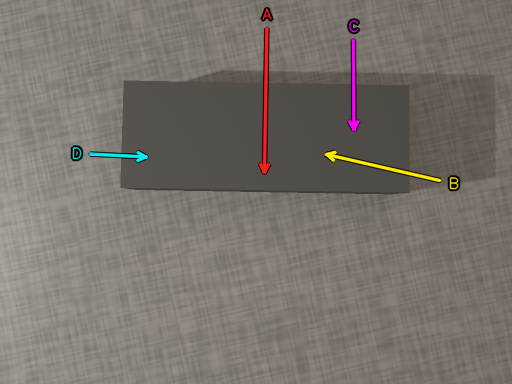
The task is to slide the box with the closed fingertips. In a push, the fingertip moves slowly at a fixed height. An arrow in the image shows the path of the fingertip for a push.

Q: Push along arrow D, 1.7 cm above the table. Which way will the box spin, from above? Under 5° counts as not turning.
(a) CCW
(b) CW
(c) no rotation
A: c
